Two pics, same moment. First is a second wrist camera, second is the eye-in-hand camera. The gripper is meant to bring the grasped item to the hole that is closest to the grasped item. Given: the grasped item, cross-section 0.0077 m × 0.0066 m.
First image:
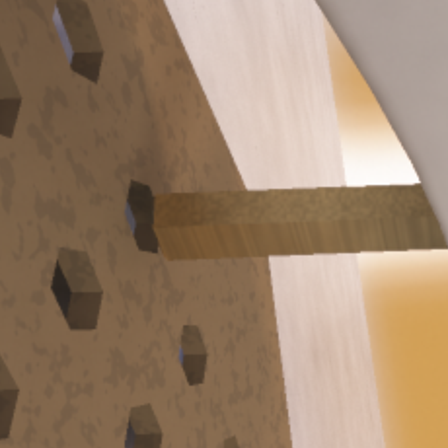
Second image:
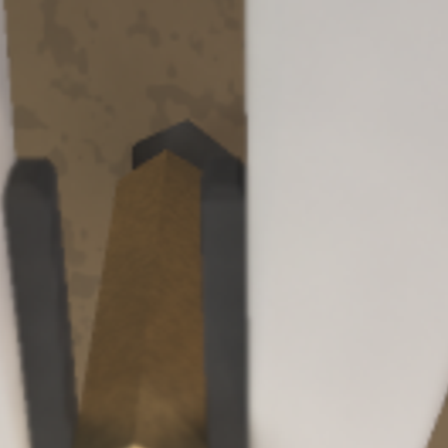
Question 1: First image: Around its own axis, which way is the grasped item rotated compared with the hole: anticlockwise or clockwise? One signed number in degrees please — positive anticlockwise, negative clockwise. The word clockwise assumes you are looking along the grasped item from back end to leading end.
7
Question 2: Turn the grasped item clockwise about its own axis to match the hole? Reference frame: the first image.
yes
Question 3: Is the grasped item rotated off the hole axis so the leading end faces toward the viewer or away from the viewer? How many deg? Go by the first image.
0°
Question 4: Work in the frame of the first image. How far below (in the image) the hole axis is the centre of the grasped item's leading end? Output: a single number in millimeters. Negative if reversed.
1.1
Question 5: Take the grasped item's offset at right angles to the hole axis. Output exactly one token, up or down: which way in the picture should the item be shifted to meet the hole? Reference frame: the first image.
up
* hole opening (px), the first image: (144, 217)
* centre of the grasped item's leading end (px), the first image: (165, 227)
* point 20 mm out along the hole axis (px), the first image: (335, 213)
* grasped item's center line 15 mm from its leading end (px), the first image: (308, 221)
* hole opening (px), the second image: (182, 183)
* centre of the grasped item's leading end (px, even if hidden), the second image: (169, 207)
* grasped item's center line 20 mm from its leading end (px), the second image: (156, 341)
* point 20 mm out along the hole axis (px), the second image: (170, 317)
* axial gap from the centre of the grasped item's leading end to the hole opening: 2.2 mm
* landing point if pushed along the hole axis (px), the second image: (170, 194)
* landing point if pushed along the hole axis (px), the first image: (144, 228)
